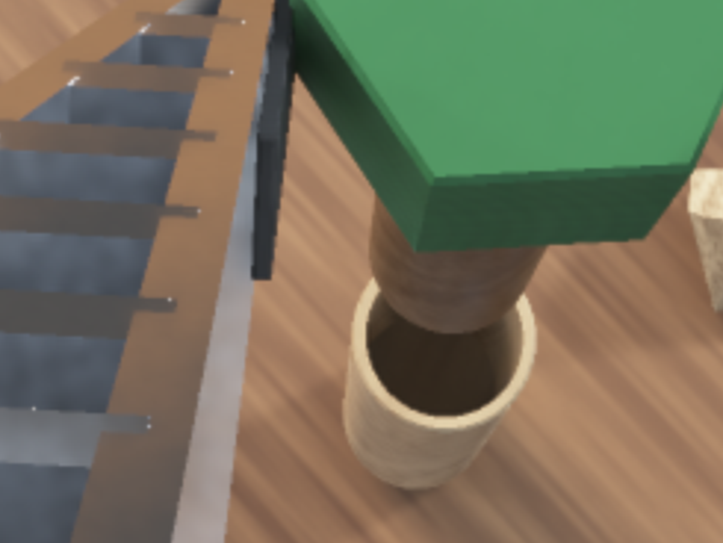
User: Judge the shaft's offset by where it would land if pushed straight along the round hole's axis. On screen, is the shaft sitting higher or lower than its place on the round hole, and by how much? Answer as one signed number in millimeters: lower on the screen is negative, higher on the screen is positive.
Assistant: +5.4 mm
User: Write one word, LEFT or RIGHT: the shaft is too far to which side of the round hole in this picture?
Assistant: LEFT
